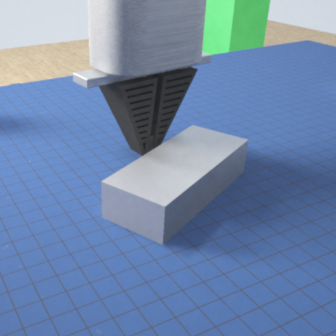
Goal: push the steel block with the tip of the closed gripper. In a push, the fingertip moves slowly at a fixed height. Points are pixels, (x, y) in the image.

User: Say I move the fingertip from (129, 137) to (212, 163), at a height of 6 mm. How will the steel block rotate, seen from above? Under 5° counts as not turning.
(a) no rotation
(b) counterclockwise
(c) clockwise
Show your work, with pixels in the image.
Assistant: In the image, it goes mostly right.
The center of mass is at (179, 176). Projected to the push's height, it's at (179, 184).
The push's line passes above the center of mass.
Pushing right, above the center of mass, turns it clockwise.
Answer: c
